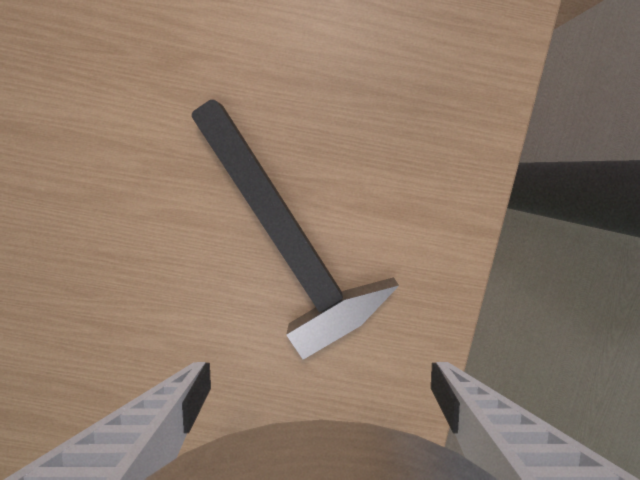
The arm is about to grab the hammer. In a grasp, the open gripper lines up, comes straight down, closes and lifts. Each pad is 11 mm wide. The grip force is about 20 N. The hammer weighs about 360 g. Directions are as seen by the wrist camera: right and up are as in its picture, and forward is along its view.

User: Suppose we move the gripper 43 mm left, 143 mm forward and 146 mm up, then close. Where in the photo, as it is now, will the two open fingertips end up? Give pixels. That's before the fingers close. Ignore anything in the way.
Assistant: (203, 112) and (319, 111)

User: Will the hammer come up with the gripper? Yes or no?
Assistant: No
